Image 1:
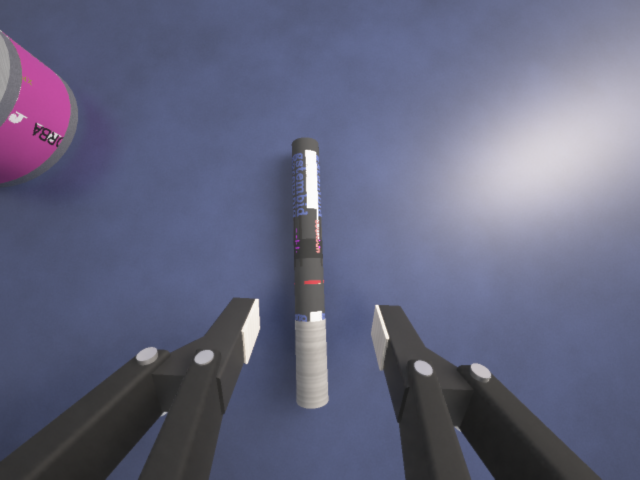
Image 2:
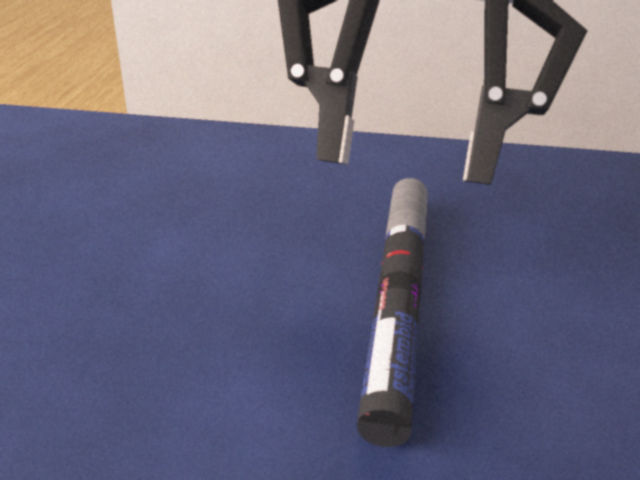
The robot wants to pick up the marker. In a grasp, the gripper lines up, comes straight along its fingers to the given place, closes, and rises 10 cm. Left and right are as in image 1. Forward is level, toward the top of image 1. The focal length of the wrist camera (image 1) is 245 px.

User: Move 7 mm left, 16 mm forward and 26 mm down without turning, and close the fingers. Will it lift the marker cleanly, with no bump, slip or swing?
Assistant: No.
